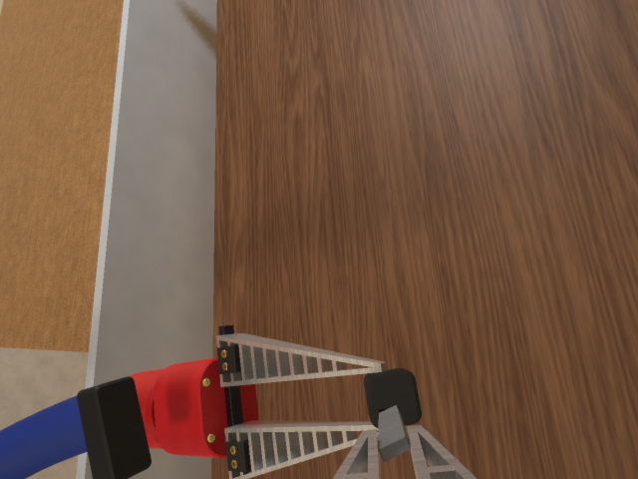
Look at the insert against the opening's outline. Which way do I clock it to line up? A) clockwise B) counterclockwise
A

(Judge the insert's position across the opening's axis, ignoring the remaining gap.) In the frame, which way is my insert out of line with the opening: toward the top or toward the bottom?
top

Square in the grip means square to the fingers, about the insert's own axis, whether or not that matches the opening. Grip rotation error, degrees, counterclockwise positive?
+17.9°

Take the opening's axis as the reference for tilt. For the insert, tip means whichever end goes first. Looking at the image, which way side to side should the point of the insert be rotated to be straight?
Left

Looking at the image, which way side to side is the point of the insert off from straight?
Right

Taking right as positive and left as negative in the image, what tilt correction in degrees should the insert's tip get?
-4.7°

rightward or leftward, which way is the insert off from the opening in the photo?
leftward
